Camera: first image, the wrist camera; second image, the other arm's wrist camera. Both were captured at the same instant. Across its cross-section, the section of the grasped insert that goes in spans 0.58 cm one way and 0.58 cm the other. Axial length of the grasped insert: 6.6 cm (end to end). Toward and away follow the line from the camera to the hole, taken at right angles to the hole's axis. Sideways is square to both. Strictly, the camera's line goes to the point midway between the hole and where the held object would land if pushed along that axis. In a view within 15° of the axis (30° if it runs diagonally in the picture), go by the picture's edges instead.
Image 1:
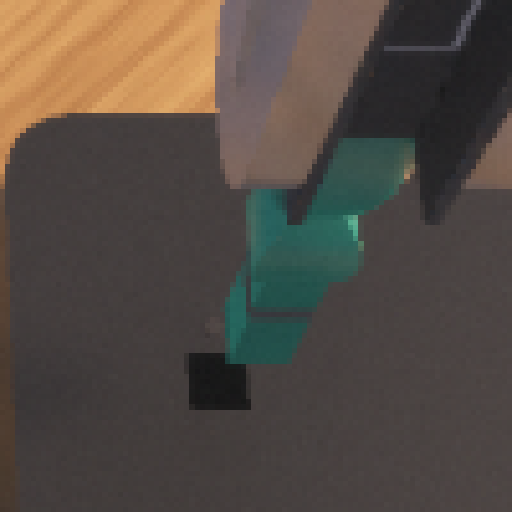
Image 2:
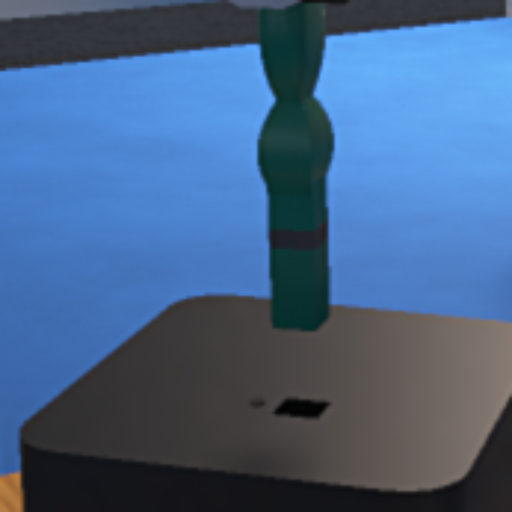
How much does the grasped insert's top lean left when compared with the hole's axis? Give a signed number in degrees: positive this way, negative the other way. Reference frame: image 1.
+1
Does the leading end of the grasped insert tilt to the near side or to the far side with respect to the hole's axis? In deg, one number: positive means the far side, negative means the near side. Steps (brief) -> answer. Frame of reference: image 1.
If it were straight, the grasped insert would be seen about 25° from end-on
It's seen about 26° from end-on
Its top leans 26 - 25 = 1° to the far side, so its leading end points to the near side
Answer: -1
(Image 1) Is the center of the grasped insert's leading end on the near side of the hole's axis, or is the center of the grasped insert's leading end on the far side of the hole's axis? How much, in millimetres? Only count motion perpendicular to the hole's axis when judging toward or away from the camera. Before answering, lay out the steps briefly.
Image 1: leading end at (255, 336), hole at (218, 381)
Image 2: leading end at (301, 323), hole at (301, 408)
Let g be the gap along the axis, d the offset away from image 1's camera, and s the offset to the right in image 1
s ≈ 1.2 mm
In image 1 it looks 5.5 mm out along the axis: 0.39 g + 0.92 d - 0.01 s = 5.5
In image 2 it looks 10.6 mm out along the axis: 0.93 g + 0.27 d + 0.25 s = 10.6
Solving: g = 10.6 mm, d = 1.5 mm
Answer: Far side, 1.5 mm
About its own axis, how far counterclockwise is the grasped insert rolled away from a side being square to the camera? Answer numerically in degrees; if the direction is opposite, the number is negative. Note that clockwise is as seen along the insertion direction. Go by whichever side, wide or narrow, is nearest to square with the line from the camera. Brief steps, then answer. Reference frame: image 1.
Across its leading end, its midline runs from (225, 336) to (285, 336)
Square to the camera, that would run from (228, 324) to (283, 349)
So it's rolled about 27° counterclockwise
Answer: +27
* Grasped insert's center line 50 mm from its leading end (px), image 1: (376, 72)
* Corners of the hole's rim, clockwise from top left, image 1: (186, 353), (245, 353), (250, 409), (190, 409)
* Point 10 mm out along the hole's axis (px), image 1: (236, 345)
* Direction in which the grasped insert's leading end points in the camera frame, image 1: [0.00, 0.43, 0.90]
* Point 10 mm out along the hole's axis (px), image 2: (301, 333)
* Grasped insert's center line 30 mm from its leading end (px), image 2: (294, 88)
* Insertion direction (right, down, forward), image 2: [-0.04, 0.96, 0.26]
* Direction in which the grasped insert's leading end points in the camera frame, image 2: [-0.01, 0.96, 0.27]
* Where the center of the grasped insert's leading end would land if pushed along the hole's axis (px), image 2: (301, 402)
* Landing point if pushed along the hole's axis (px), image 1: (235, 375)
